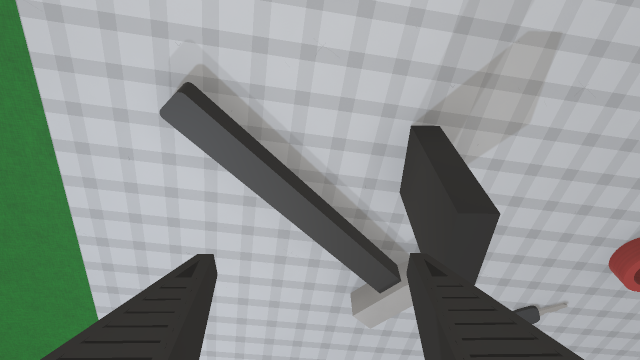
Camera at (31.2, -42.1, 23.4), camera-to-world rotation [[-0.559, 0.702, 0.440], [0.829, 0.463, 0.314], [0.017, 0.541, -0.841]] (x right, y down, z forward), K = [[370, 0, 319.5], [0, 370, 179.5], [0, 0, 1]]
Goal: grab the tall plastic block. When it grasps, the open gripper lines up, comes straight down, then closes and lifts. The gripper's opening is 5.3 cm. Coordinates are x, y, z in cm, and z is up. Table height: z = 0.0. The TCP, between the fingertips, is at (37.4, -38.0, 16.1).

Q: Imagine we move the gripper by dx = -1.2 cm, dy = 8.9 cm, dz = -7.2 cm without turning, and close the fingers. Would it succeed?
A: Yes

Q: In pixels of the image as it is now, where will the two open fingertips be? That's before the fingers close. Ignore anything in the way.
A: (421, 214) and (526, 214)

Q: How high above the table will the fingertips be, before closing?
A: 8.9 cm

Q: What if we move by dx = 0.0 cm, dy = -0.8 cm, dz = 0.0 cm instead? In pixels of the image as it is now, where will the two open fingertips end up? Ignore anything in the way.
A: (186, 252) and (384, 251)

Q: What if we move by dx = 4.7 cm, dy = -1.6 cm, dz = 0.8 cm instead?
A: (93, 357) and (270, 356)

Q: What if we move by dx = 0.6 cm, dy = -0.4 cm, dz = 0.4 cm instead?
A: (188, 284) and (385, 283)
